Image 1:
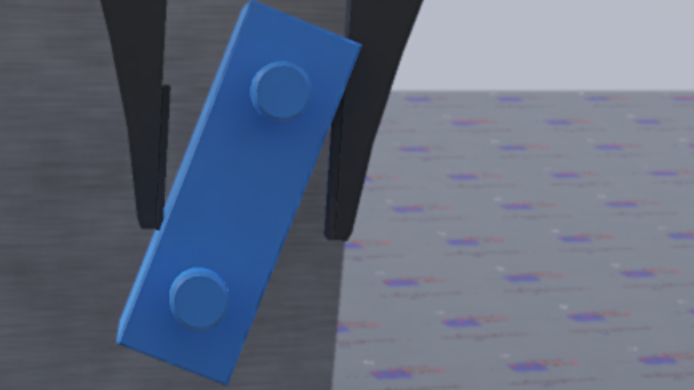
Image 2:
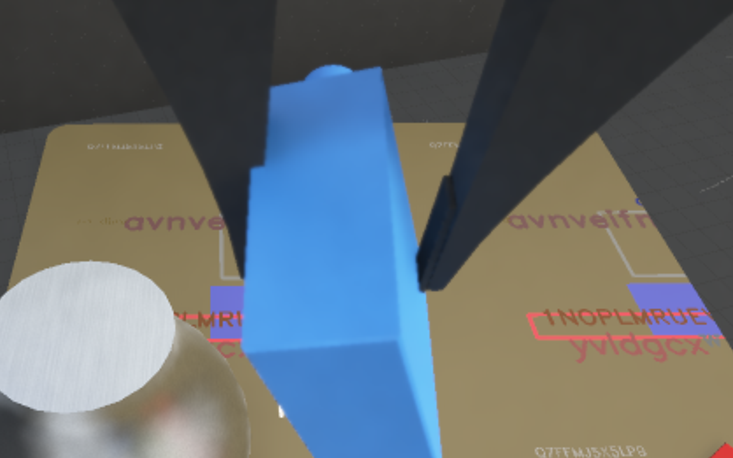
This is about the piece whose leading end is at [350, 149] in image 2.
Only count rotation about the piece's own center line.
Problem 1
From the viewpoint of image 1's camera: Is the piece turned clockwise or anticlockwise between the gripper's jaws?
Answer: clockwise

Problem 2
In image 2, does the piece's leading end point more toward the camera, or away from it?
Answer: away

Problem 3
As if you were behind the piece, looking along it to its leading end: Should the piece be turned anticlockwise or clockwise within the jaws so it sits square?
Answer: clockwise
